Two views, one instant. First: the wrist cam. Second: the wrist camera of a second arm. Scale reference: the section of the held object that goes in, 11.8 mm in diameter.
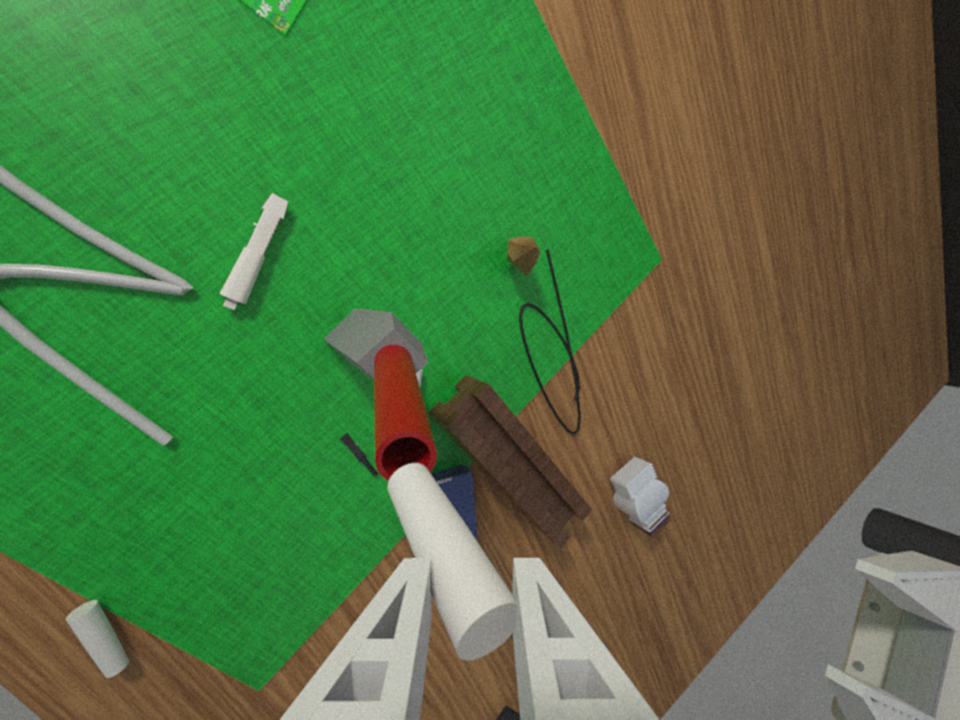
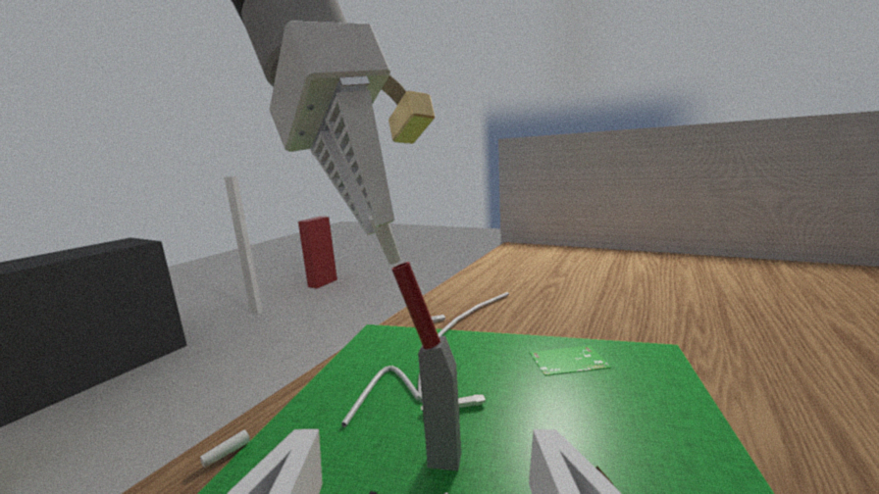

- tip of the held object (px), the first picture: [408, 481]
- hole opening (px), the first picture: [406, 458]
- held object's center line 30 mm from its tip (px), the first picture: [465, 585]
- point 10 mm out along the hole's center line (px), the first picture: [409, 482]
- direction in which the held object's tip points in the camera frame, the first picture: [-0.49, -0.41, 0.77]
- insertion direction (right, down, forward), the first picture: [-0.25, -0.33, 0.91]
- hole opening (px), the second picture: [400, 265]
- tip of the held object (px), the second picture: [394, 260]
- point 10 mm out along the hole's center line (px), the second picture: [395, 253]
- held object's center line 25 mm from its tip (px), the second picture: [383, 232]
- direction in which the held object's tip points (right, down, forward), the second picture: [0.27, 0.85, 0.45]
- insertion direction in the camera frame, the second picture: [0.35, 0.92, 0.17]
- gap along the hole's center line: 5.4 mm
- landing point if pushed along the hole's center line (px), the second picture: [397, 267]
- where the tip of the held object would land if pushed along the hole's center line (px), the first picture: [406, 468]
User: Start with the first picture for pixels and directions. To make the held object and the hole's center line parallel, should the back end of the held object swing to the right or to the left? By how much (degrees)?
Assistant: left, 15 degrees
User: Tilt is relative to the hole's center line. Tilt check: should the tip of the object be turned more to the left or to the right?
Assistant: right
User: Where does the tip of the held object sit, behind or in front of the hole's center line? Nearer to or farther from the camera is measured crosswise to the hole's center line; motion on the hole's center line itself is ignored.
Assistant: behind
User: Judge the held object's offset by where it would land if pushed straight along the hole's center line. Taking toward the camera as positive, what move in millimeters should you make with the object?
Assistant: 2.9 mm
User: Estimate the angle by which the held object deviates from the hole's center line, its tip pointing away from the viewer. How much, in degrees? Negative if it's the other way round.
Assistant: -8
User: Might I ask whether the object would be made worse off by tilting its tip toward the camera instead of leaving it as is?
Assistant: Yes
